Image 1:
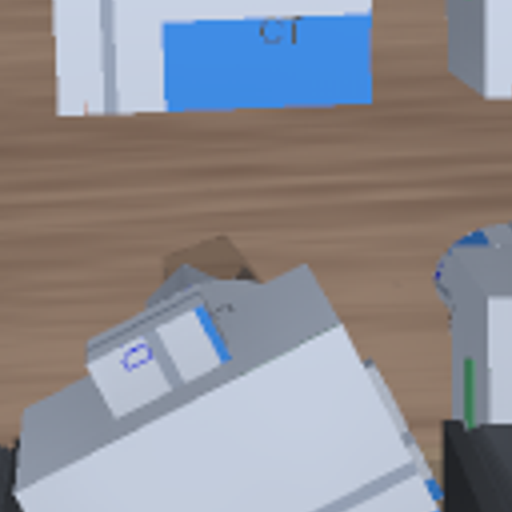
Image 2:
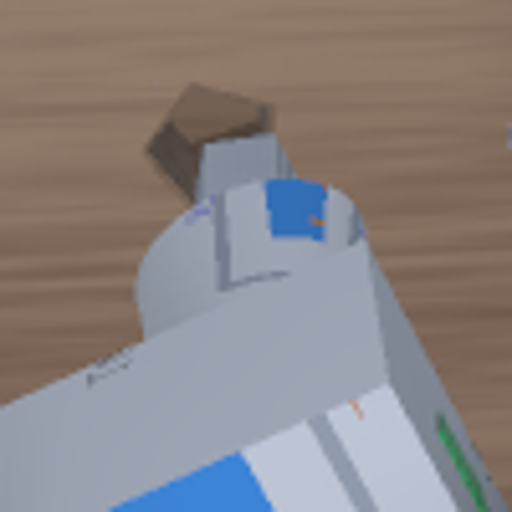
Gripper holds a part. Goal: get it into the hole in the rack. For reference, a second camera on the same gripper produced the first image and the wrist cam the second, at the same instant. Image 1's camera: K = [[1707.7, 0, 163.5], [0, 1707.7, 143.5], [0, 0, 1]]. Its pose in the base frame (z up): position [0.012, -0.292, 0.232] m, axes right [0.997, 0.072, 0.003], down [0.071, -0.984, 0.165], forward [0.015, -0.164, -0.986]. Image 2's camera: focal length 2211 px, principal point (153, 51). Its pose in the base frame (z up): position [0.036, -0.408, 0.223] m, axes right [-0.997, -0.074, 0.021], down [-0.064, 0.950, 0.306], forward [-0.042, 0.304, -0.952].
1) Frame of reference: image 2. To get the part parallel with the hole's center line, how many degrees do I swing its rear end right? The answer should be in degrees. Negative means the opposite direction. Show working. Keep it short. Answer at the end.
Tip at (246, 181)
50 mm back along its center line: (259, 473)
If it were straight, that would be at (293, 466)
The difference has a component of 35.2 px left
At about 15.7 px/mm, that's 35.2 / 15.7 = 2.2 mm
Its rear end leans asin(2.2 / 50) = 3° that way, so its tip points right
Final answer: 3
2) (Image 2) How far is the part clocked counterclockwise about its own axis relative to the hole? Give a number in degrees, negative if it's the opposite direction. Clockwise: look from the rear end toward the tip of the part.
25
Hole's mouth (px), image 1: (209, 288)
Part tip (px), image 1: (190, 306)
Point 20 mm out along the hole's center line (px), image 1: (214, 335)
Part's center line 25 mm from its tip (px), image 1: (207, 370)
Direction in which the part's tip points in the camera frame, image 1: [-0.05, -0.15, 0.99]
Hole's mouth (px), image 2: (215, 149)
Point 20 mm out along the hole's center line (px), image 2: (227, 236)
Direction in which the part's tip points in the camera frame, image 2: [0.02, -0.32, 0.95]
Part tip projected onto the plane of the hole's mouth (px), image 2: (240, 149)
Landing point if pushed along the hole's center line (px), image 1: (189, 288)
